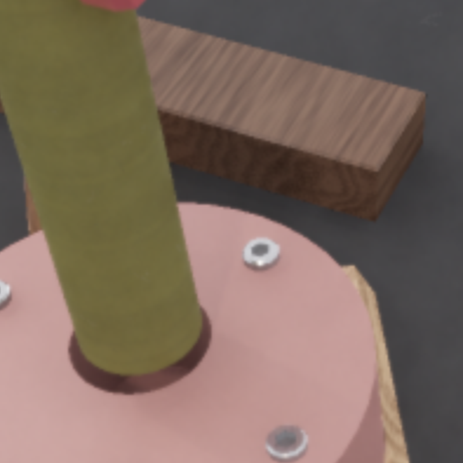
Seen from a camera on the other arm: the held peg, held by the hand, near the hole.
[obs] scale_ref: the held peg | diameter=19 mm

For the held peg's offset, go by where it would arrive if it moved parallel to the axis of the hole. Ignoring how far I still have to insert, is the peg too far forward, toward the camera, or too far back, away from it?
It's too far forward.
